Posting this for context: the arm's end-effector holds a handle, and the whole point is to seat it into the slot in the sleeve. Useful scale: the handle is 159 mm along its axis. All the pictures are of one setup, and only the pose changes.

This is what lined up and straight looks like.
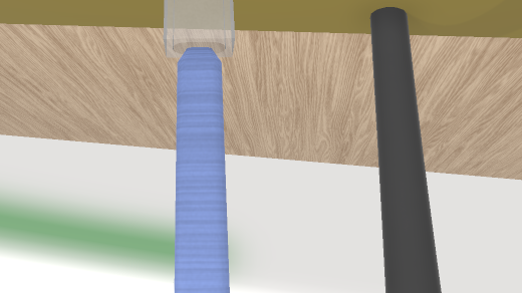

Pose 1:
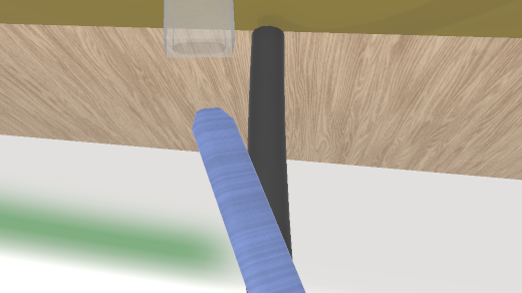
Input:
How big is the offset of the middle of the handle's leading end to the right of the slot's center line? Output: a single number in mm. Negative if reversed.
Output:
2.2
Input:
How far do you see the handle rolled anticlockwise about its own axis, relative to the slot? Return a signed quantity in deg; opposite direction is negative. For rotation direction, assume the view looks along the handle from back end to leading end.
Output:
-24
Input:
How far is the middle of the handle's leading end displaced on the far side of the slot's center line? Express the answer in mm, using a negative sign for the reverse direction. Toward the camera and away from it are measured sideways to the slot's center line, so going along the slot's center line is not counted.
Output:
1.1
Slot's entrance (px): (199, 48)

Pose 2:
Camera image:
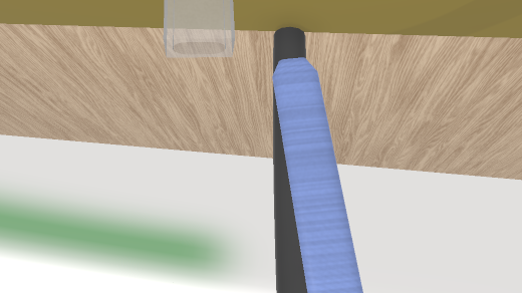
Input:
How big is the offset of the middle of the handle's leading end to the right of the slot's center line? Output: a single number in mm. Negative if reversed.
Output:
24.7
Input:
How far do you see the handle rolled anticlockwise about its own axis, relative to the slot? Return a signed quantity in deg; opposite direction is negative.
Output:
1
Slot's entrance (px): (199, 48)

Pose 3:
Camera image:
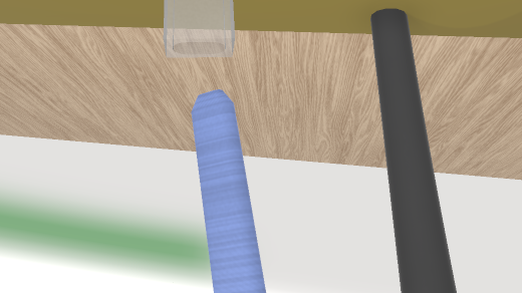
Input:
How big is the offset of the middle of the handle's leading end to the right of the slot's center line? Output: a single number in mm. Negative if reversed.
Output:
2.8
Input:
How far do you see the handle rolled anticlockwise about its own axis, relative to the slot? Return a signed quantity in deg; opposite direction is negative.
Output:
27
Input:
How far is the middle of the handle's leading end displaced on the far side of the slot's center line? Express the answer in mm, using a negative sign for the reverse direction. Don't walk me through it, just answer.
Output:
2.8
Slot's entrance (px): (199, 48)

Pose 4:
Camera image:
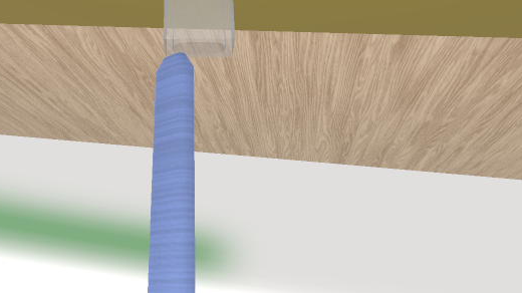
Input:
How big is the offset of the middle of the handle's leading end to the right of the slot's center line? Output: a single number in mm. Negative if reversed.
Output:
-6.7
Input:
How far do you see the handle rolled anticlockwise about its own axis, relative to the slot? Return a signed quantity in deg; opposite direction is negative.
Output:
41
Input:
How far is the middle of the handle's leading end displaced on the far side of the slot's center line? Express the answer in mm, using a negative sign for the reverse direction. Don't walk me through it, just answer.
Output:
0.4
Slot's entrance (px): (199, 48)

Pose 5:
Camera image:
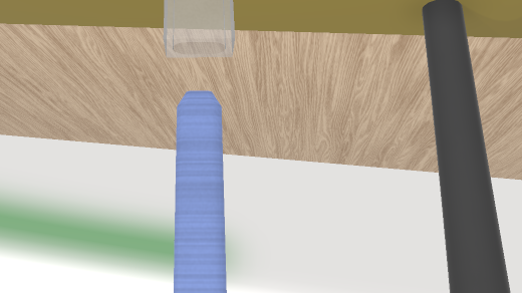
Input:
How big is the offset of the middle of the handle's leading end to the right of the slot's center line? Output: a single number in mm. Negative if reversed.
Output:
-0.2
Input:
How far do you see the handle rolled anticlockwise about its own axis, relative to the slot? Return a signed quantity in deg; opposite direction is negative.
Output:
-1
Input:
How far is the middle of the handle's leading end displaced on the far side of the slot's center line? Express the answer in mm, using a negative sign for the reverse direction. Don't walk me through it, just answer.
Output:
4.6
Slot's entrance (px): (199, 48)

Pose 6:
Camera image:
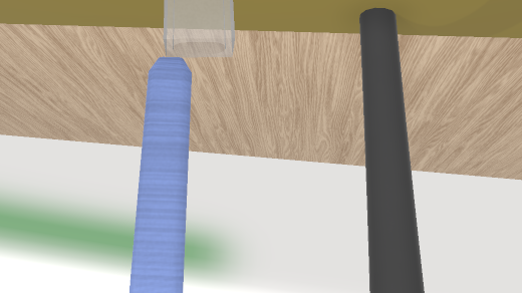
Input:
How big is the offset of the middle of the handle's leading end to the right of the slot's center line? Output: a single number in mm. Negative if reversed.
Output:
-7.8
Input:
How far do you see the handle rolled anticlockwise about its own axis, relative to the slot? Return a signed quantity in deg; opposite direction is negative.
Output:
0
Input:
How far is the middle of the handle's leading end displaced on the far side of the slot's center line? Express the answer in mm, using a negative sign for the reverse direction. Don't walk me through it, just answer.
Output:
3.7
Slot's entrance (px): (199, 48)

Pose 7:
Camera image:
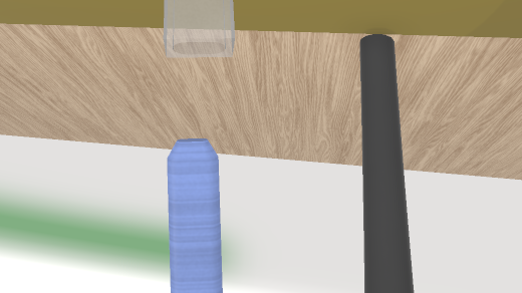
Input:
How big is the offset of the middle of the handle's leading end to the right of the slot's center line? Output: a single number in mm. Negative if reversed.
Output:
-1.9
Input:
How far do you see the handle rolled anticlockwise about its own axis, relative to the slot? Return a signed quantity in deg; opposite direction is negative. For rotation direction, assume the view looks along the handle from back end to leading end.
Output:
-1
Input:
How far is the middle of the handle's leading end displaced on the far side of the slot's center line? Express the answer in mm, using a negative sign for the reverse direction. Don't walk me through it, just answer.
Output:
-7.7
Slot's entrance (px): (199, 48)
